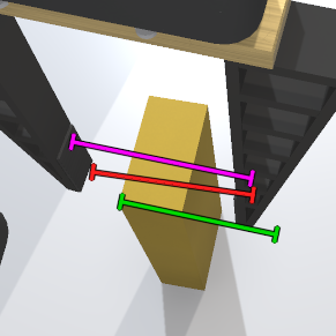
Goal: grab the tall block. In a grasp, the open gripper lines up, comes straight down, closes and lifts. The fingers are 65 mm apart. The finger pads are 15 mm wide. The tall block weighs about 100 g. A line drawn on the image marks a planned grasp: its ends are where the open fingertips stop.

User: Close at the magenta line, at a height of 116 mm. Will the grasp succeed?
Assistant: No
